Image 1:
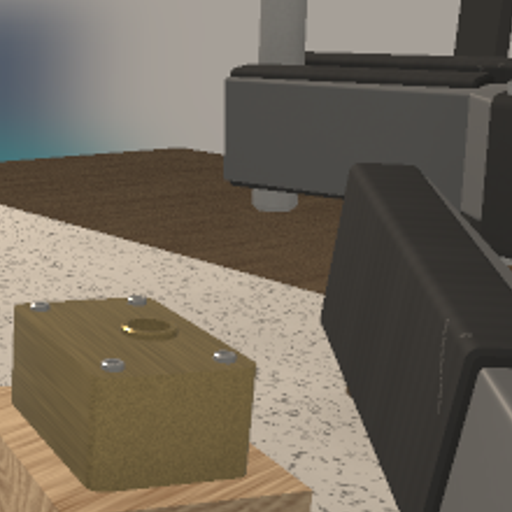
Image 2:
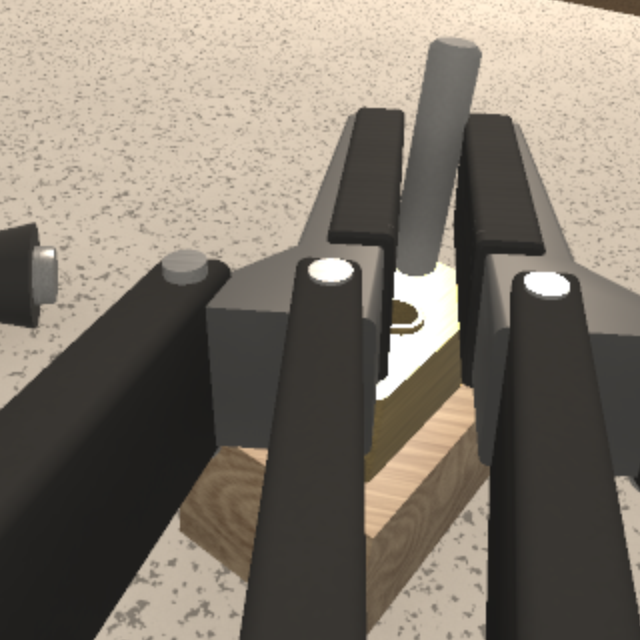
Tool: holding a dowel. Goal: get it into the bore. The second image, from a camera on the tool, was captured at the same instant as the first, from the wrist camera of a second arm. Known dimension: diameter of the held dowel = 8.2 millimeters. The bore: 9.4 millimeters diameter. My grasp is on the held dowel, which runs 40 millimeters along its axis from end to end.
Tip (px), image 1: (274, 209)
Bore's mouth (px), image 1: (149, 324)
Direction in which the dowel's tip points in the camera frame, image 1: [0.01, 0.98, 0.22]
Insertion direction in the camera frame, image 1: [-0.02, 0.96, 0.27]
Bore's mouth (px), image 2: (397, 312)
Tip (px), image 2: (411, 268)
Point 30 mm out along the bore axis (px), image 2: (420, 193)
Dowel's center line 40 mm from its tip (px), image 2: (457, 42)
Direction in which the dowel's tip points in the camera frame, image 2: [-0.15, 0.89, 0.44]
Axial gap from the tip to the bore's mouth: 29.1 mm
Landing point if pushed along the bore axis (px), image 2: (387, 393)
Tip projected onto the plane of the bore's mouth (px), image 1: (260, 355)
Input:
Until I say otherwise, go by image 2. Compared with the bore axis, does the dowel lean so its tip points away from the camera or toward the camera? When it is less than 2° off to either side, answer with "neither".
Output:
Toward
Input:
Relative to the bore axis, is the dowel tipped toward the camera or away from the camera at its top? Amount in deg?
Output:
Away, 3.5°
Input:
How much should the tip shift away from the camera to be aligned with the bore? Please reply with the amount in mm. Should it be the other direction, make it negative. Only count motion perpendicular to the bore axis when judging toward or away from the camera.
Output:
27.3
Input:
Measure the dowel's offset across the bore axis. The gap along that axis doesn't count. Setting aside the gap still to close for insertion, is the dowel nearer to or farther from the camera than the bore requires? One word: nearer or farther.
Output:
nearer
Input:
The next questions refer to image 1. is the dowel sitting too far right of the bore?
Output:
yes
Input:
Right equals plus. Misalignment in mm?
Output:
22.8 mm
